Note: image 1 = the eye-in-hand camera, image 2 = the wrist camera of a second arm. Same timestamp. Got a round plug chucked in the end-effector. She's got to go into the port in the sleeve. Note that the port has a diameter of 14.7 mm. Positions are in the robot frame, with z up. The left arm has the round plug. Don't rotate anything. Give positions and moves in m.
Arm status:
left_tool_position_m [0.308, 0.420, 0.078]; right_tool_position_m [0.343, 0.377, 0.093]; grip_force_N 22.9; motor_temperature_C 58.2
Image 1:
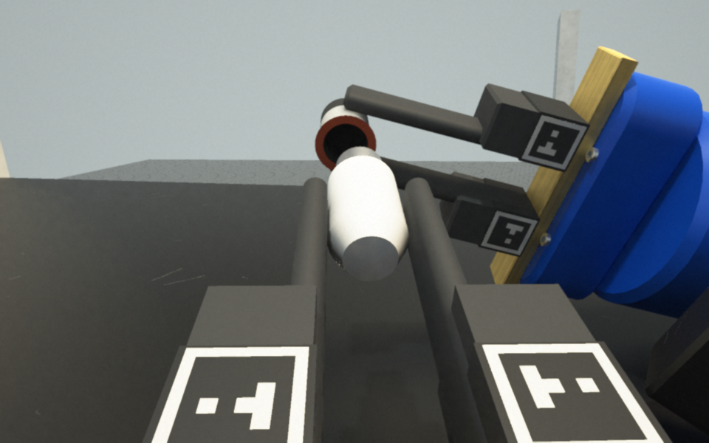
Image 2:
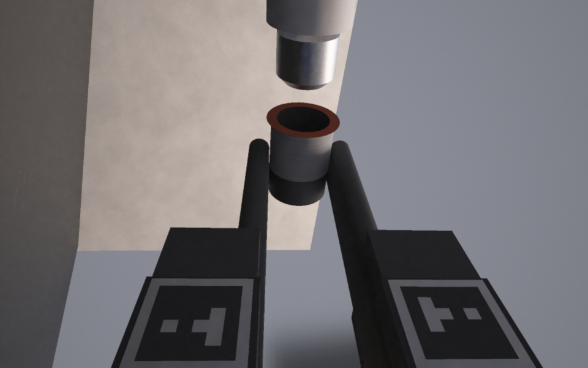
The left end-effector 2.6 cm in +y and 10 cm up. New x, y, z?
[0.308, 0.446, 0.178]

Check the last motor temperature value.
58.2 C
